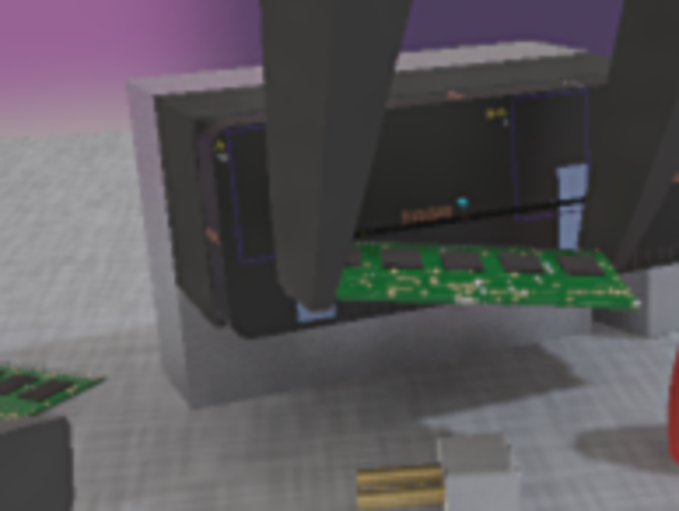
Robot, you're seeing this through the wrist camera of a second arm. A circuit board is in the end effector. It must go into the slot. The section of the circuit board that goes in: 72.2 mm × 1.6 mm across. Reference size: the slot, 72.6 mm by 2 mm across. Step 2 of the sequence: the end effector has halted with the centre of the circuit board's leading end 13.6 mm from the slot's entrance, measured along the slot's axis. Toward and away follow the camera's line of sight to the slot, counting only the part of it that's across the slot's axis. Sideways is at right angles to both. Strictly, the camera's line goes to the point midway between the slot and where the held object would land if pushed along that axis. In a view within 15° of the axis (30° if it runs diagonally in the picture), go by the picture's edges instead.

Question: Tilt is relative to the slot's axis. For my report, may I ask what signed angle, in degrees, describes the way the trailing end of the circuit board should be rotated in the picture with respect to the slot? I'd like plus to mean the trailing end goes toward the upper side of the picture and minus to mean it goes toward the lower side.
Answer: +10.0°
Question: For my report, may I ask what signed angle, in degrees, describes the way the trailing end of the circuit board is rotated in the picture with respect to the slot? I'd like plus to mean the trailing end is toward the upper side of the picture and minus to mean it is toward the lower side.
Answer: -10.0°
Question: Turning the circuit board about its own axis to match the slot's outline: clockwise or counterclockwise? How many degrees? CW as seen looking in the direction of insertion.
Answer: Counterclockwise, 6.2 degrees
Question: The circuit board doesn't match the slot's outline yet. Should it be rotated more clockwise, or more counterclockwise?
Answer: It should be rotated more counterclockwise.
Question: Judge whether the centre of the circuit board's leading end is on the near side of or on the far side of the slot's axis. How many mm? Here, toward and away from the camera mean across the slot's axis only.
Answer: Near side, 5 mm
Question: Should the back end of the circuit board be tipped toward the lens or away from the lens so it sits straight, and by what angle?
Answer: Away from the lens, 16.3°
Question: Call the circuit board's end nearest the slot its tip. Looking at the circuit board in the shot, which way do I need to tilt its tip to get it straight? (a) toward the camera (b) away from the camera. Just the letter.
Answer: a
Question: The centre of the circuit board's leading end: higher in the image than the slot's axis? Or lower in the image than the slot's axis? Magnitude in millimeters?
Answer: Lower, 8 mm
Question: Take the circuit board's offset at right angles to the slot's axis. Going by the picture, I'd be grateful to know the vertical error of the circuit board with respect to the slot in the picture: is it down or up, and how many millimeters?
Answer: Down, 8 mm
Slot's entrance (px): (464, 218)
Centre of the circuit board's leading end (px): (455, 247)
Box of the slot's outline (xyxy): [333, 196, 584, 241]
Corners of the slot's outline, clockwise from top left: (333, 233), (584, 196), (584, 203), (334, 241)
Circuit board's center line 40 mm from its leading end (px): (471, 293)
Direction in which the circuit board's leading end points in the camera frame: [-0.11, -0.32, 0.94]
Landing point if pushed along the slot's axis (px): (433, 236)
